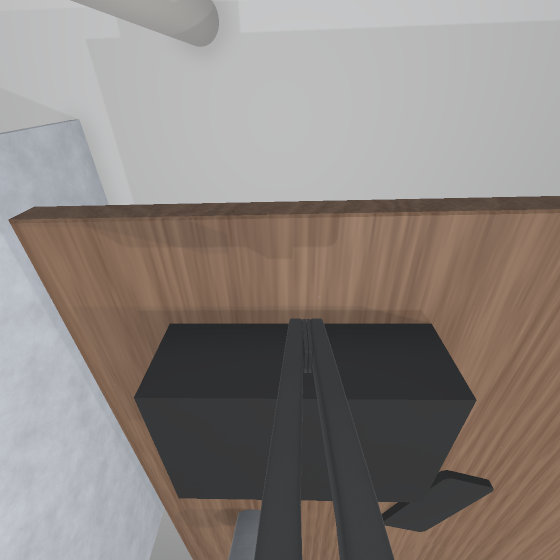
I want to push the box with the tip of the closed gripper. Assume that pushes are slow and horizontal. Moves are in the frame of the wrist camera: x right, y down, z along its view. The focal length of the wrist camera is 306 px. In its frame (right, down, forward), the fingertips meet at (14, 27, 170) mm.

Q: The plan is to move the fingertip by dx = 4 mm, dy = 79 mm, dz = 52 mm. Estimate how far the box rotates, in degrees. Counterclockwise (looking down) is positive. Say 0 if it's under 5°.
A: 0

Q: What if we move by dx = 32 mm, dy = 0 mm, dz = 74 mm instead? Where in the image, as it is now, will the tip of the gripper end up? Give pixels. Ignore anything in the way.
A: (338, 314)

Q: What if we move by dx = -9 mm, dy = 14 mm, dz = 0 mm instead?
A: (289, 353)

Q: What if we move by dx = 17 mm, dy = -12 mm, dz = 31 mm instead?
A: (327, 303)

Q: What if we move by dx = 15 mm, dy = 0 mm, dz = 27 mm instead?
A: (325, 322)
